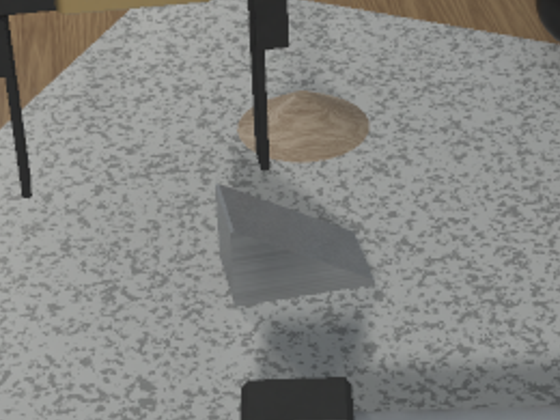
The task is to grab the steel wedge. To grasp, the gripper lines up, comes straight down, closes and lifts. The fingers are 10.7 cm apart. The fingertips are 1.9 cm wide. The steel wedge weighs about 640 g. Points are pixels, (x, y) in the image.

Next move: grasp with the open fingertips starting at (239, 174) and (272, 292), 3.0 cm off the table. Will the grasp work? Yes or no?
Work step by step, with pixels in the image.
Way in: clear.
The fingers overlap it by 1.4 cm from their tips.
Width at the pads: 4.4 cm
Once gripped, the pads press on it head-on.
Weight: about 640 g
Center of mass: (274, 249), 1.0 cm horizontally from the middle of where it's gripped
The pads can hold that.
Answer: Yes
